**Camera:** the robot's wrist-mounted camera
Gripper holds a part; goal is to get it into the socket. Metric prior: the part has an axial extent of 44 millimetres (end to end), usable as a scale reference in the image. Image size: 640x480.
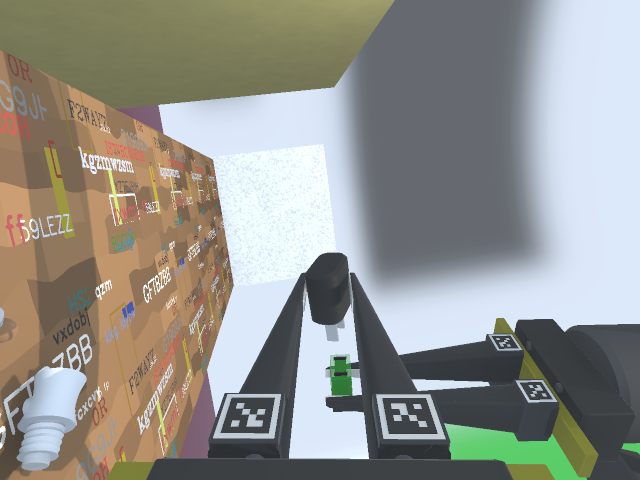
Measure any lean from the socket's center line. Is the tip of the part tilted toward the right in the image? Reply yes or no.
yes
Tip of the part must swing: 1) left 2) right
1
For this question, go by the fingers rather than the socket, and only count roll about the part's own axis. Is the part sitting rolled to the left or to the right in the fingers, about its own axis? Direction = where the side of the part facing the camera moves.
Left
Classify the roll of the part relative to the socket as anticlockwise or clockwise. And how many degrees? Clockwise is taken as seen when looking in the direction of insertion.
Clockwise, 17.7°
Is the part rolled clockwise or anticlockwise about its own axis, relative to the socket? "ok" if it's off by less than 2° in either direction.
Clockwise
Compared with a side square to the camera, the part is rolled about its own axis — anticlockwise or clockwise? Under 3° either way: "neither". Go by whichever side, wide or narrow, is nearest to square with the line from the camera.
Clockwise
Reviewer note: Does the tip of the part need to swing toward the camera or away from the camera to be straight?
The tip needs to swing 4.6° away from the camera.
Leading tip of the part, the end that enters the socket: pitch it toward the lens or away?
Away
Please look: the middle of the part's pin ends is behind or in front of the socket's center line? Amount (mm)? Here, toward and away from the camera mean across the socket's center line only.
Behind, 1.6 mm
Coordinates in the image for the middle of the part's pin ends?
[336, 334]
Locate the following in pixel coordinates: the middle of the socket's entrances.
[340, 365]
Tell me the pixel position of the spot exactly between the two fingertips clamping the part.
[327, 276]
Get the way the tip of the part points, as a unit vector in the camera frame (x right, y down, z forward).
[0.14, 0.93, 0.34]
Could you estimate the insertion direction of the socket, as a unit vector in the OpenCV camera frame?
[0.07, 0.90, 0.42]
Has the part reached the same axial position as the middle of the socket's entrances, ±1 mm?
No
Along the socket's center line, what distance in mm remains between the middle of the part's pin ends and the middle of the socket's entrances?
22.0 mm
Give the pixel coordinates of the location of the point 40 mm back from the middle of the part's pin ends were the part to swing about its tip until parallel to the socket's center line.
[332, 272]
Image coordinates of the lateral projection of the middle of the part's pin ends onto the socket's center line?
[338, 335]
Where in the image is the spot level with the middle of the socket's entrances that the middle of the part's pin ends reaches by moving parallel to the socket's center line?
[338, 364]
